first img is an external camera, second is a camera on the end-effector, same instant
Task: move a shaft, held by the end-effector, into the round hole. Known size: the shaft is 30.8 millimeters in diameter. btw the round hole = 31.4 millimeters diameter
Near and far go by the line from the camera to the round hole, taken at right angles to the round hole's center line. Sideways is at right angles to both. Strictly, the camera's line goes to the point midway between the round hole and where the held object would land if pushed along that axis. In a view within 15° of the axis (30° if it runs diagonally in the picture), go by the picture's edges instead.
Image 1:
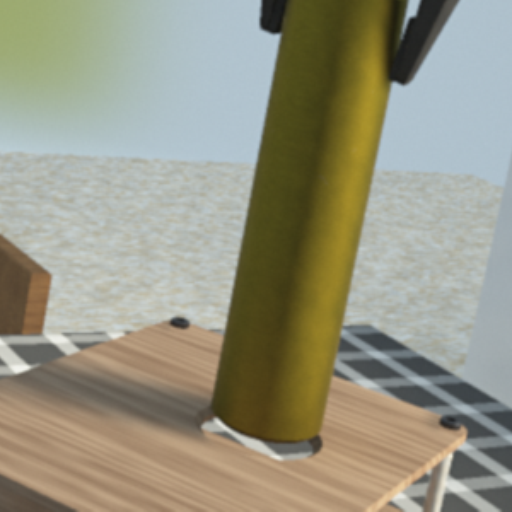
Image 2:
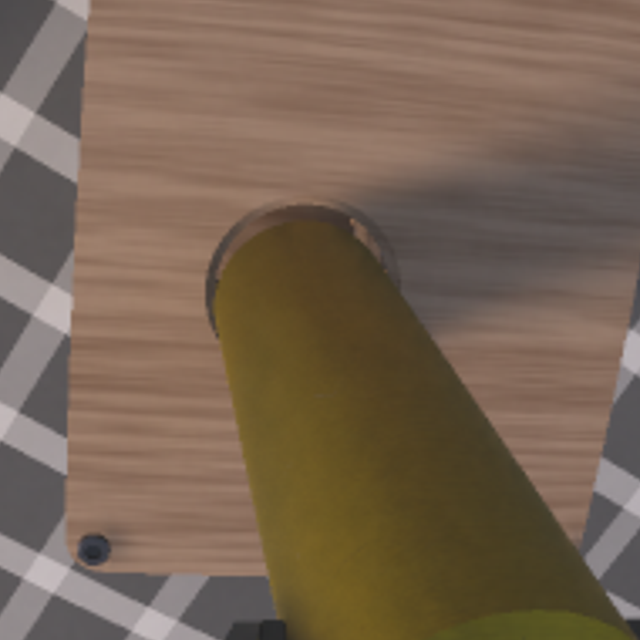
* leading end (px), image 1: (264, 422)
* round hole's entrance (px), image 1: (258, 430)
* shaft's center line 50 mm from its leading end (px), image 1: (299, 247)
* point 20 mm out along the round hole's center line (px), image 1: (272, 361)
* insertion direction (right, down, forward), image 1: [-0.17, 0.97, 0.17]
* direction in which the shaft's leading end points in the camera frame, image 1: [-0.17, 0.97, 0.17]
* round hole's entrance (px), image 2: (303, 291)
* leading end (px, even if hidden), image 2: (300, 301)
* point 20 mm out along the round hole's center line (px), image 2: (320, 330)
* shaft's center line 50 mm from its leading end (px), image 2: (350, 418)
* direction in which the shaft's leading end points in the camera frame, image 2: [-0.14, -0.32, 0.94]
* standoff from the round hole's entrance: 2.4 mm
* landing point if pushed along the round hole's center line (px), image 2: (298, 297)
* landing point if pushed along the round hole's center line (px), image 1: (263, 430)
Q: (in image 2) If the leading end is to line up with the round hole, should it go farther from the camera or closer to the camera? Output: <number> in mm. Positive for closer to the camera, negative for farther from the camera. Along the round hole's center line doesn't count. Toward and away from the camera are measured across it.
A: 0.7
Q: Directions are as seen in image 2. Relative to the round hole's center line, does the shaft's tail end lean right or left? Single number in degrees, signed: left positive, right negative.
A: 0
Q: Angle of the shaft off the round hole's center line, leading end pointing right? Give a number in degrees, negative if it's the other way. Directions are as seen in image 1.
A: 0
